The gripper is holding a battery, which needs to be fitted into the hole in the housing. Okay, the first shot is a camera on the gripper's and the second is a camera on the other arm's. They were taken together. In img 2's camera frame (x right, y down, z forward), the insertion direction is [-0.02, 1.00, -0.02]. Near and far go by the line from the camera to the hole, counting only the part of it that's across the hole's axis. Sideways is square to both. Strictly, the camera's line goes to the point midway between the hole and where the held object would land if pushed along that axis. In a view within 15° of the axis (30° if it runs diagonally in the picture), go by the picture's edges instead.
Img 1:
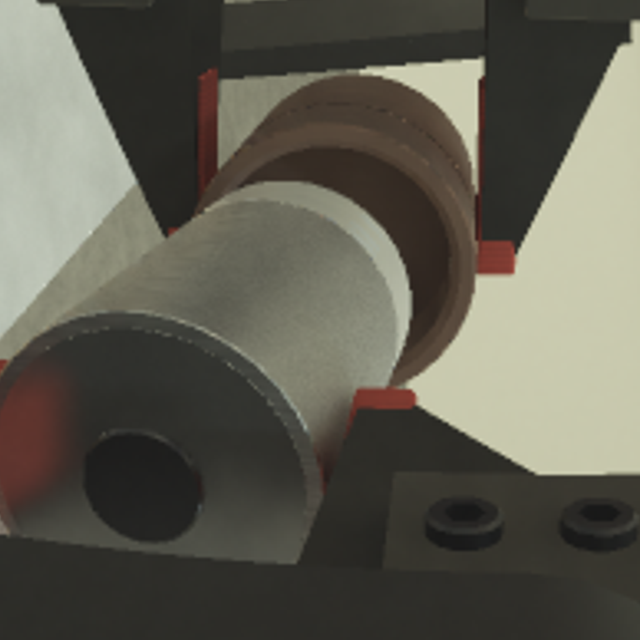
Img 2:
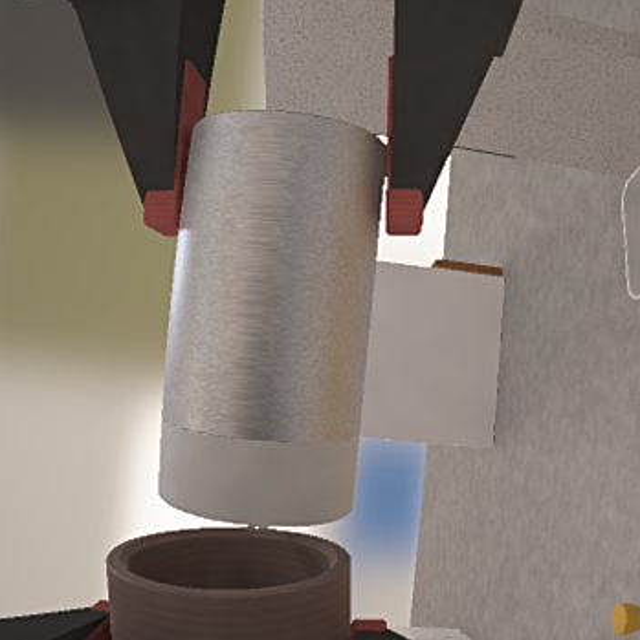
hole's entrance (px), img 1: (329, 266)
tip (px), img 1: (290, 298)
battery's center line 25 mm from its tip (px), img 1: (244, 357)
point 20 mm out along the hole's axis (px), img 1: (313, 313)
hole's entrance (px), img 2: (228, 554)
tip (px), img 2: (255, 500)
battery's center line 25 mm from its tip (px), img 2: (266, 352)
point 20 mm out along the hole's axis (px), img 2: (226, 438)
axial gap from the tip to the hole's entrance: 9 mm
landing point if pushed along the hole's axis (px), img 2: (255, 553)
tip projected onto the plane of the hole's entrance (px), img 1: (299, 277)
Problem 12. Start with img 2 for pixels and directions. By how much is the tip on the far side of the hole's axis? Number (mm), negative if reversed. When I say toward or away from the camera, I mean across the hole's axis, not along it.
1
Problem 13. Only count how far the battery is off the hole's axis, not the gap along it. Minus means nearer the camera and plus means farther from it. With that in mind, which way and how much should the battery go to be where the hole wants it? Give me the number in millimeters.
-1 mm
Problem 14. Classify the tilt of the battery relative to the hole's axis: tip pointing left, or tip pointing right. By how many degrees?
4 degrees left
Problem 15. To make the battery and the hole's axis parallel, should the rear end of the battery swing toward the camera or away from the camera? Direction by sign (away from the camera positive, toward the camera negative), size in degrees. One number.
3
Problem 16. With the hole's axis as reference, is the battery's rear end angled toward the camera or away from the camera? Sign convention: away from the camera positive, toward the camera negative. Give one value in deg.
-3
